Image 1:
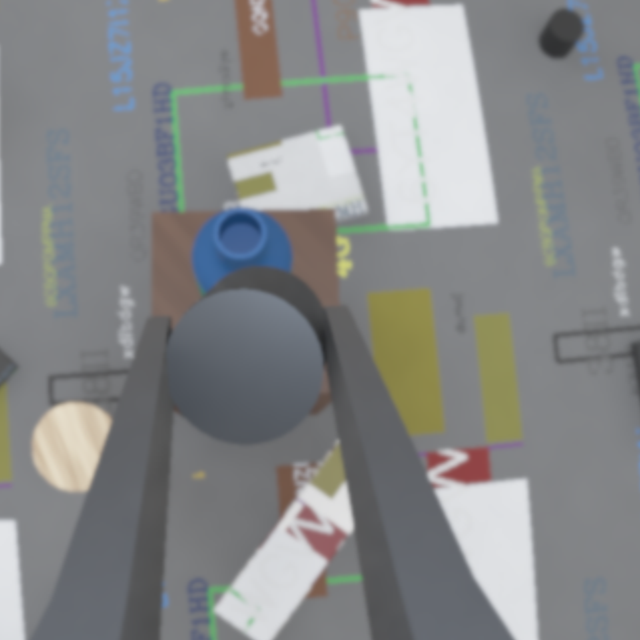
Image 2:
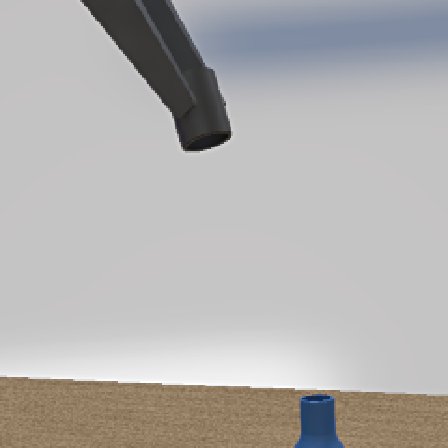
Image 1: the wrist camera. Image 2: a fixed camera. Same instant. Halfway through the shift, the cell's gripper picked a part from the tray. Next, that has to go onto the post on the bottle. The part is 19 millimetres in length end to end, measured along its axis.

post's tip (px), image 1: [240, 232]
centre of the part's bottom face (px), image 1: [261, 331]
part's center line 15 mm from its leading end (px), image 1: [247, 359]
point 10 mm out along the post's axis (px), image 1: [239, 220]
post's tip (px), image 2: [316, 398]
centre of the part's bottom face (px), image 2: [207, 142]
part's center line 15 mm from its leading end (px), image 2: [193, 93]
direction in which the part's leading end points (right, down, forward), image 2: [0.28, 0.96, -0.02]
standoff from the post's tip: 7.61 cm
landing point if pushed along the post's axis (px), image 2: [222, 394]
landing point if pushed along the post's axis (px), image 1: [260, 386]
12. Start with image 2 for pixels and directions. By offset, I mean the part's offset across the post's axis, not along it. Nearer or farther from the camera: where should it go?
nearer
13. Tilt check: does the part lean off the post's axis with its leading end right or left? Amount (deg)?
right, 14°
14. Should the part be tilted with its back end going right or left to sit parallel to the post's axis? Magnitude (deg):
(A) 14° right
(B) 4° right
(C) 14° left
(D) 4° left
A
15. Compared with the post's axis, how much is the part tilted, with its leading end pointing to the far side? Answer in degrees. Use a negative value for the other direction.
-14
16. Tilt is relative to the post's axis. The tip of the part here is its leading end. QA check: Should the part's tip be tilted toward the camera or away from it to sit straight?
The tip should be tilted 14° away from the camera.
